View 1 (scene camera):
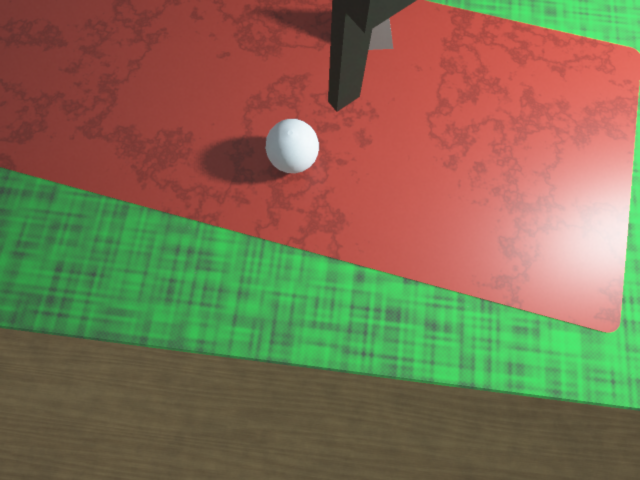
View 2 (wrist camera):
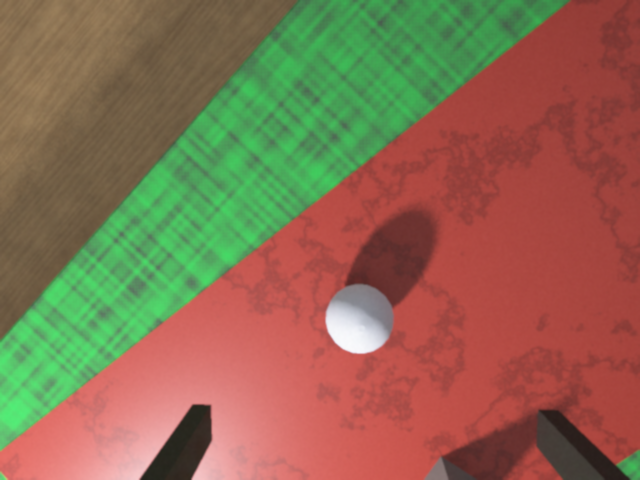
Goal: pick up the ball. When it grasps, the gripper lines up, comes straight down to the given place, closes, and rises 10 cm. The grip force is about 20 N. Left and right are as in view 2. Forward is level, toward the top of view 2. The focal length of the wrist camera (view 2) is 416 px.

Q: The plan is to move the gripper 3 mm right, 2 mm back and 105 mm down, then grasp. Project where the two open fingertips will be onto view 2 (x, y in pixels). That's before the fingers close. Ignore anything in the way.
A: (274, 325) and (451, 327)

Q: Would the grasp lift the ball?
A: No
